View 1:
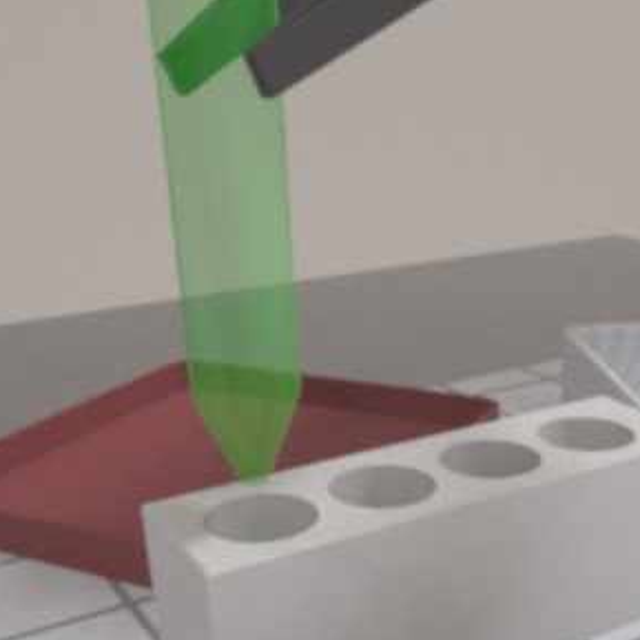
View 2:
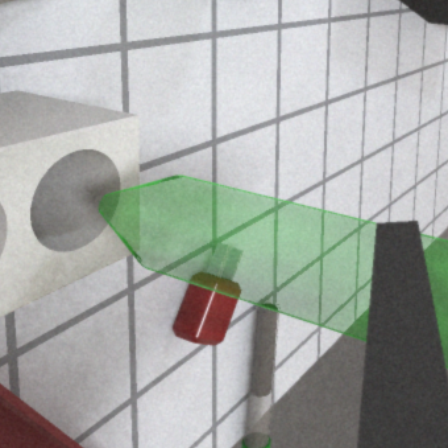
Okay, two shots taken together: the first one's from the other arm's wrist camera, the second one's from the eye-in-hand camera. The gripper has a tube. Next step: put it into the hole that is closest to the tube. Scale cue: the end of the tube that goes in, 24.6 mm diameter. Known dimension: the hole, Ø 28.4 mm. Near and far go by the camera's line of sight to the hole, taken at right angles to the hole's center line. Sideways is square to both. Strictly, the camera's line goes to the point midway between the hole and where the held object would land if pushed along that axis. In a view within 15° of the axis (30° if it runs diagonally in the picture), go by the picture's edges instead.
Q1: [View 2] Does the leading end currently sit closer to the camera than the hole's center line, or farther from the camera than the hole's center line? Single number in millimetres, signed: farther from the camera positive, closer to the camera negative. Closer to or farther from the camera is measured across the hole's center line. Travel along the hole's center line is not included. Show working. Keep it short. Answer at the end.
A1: View 2: leading end at (107, 204), hole at (78, 200)
View 1: leading end at (254, 481), hole at (261, 517)
Let g be the gap along the axis, d the offset away from view 2's camera, and s the offset downward in view 2
s ≈ -1.0 mm
In view 2 it looks 7.3 mm out along the axis: 0.68 g + 0.74 d = 7.3
In view 1 it looks -0.9 mm across the axis (right is positive): -0.99 d + 0.14 s = -0.9
Solving: g = 9.9 mm, d = 0.8 mm
So: 0.8

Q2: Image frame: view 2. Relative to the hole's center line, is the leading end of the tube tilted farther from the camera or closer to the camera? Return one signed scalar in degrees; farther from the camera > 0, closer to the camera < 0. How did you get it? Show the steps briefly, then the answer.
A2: If it were straight, the tube would be seen about 45° from end-on
It's seen about 45° from end-on
Its rear end leans 45 - 45 = 0°
So: 0
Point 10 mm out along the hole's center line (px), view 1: (257, 479)
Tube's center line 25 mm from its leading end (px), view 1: (245, 379)
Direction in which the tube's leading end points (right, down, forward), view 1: [0.02, 0.89, 0.46]
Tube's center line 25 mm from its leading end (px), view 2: (178, 224)
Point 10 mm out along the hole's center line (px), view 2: (104, 207)
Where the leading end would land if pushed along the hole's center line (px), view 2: (82, 197)
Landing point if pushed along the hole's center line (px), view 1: (257, 518)

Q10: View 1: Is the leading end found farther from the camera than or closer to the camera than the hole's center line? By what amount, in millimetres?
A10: 0.9 mm closer
